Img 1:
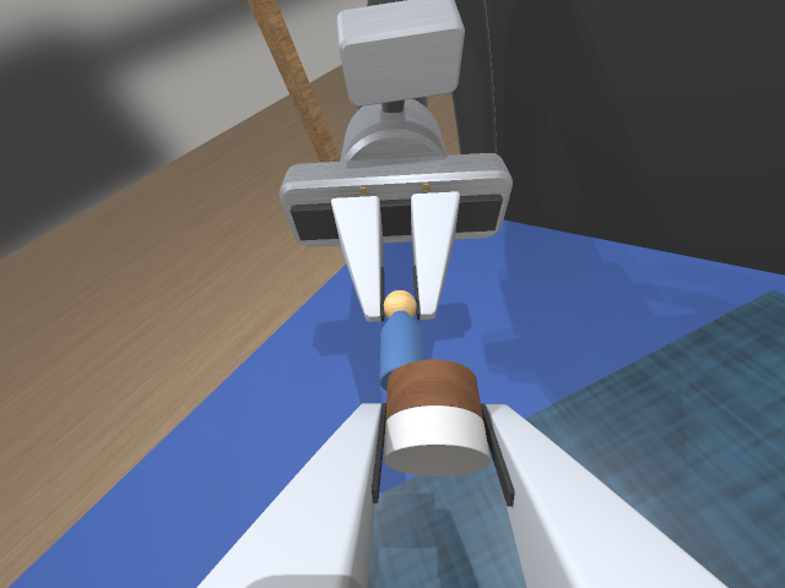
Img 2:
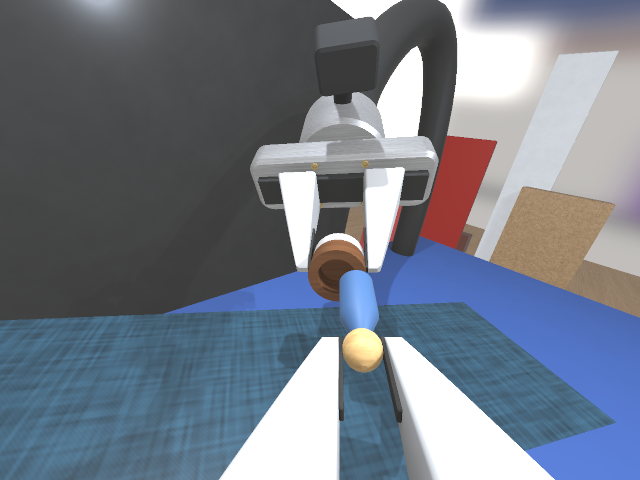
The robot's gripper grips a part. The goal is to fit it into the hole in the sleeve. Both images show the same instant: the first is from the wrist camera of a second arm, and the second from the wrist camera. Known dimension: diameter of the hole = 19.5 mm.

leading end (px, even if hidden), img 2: (355, 283)
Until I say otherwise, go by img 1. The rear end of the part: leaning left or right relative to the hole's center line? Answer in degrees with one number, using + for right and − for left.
-3
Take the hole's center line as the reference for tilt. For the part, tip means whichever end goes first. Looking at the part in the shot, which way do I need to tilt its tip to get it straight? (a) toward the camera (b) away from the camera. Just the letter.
b
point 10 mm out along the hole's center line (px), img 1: (429, 357)
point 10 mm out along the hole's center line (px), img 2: (335, 287)
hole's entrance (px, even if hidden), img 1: (431, 383)
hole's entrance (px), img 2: (336, 276)
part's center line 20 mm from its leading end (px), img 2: (358, 312)
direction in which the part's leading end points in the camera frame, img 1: [0.01, 0.64, -0.77]
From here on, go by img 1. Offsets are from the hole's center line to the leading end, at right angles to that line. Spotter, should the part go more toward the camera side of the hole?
Yes
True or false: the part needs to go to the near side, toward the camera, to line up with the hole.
True
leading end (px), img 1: (403, 382)
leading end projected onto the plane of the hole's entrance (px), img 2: (355, 281)
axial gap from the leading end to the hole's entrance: 1.6 mm
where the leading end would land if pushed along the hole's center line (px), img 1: (403, 386)
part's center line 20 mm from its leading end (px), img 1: (401, 338)
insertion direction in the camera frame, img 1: [-0.03, 0.72, -0.69]
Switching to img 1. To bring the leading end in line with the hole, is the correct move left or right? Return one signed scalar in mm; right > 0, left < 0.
9.4
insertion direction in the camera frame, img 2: [0.11, -0.36, 0.92]
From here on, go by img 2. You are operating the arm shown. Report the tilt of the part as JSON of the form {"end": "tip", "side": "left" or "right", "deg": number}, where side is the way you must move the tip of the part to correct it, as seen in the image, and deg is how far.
{"end": "tip", "side": "right", "deg": 3}
